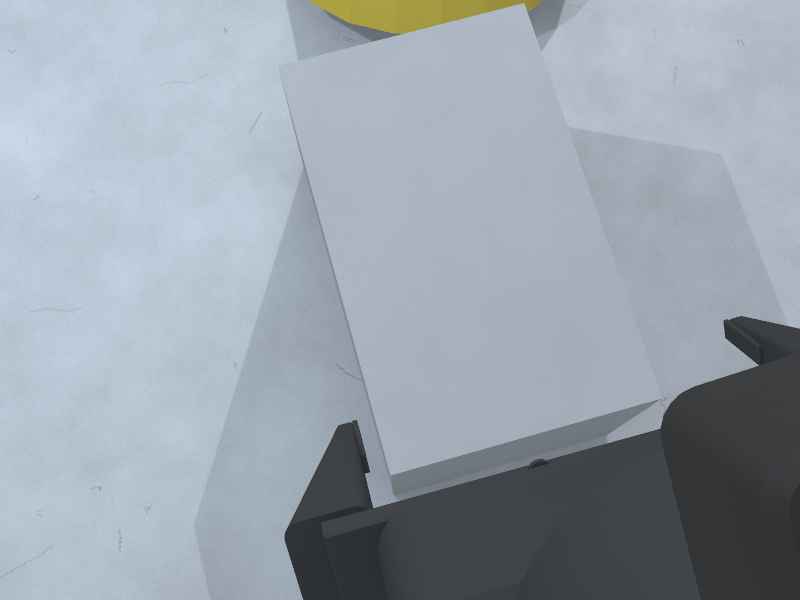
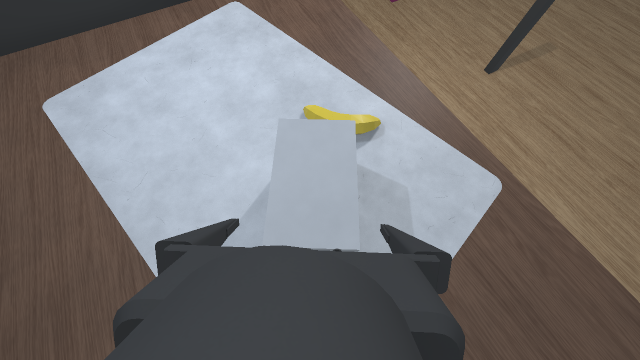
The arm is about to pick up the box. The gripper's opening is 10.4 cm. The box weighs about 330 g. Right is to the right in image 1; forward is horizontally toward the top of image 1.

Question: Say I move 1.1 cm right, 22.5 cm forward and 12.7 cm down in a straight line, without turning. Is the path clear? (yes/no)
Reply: no
